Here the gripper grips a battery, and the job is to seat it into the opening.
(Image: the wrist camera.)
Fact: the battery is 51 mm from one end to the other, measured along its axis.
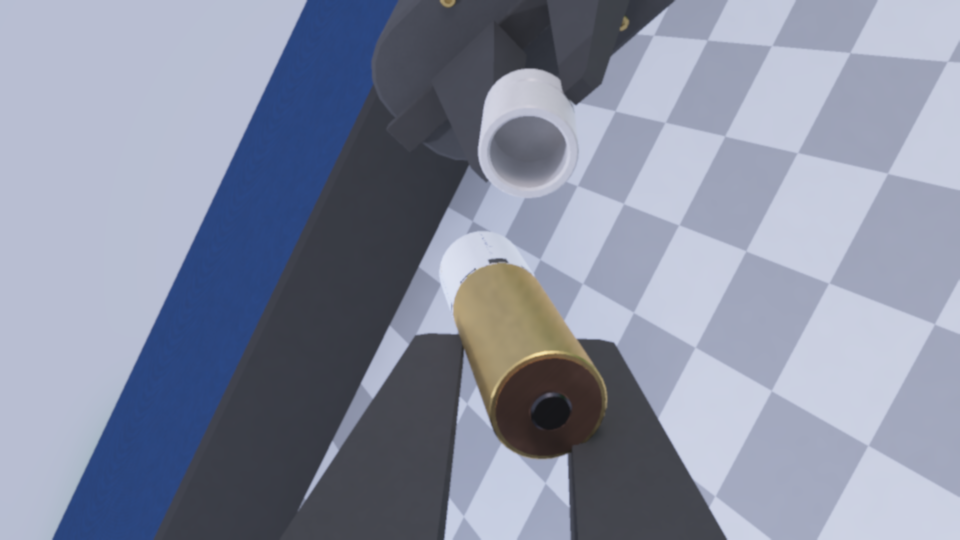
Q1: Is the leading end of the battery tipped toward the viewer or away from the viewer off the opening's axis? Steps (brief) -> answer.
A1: Leading end at (480, 270)
50 mm back along its center line: (549, 408)
If it were straight, that would be at (459, 482)
The difference has a component of 67.5 px toward the viewer
At about 6.27 px/mm, that's 67.5 / 6.27 = 10.8 mm
Its tail end leans asin(10.8 / 50) = 12° that way, so its leading end points away from the viewer
Answer: away
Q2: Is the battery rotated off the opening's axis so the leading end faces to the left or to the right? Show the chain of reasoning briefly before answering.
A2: Leading end at (480, 270)
50 mm back along its center line: (549, 408)
If it were straight, that would be at (459, 482)
The difference has a component of 84.8 px to the right
At about 8.35 px/mm, that's 84.8 / 8.35 = 10.2 mm
Its tail end leans asin(10.2 / 50) = 12° that way, so its leading end points to the left
Answer: left
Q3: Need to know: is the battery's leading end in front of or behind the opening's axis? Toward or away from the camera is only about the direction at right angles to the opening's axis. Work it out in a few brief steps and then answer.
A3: Leading end at (480, 270), opening at (528, 153)
Gap along the axis ≈ 35.2 mm
Pushed straight in, it lands at (489, 181)
Its miss has a component of 30.3 px away from the viewer
Scale that way ≈ 4.52 px/mm
Offset = 30.3 / 4.52 = 6.7 mm
Answer: behind
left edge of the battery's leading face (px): (439, 271)
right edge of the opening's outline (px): (567, 155)
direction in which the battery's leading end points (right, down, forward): [-0.16, -0.32, 0.93]
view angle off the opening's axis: 24°
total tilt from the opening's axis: 17°
